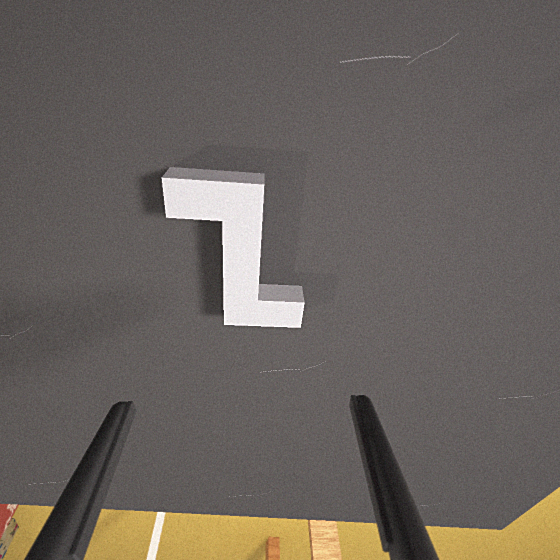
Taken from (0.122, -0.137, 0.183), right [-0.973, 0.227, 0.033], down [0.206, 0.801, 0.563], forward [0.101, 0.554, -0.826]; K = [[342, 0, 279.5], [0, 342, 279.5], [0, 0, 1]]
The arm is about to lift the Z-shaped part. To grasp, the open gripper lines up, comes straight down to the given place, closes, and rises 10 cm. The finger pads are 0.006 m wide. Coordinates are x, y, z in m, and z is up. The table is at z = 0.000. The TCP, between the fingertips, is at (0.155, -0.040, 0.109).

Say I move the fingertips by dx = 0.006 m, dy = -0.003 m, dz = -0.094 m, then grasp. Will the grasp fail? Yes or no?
No

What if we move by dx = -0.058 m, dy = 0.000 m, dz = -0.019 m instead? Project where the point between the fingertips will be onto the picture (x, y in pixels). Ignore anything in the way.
(396, 332)

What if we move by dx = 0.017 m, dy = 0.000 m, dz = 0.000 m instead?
(197, 410)
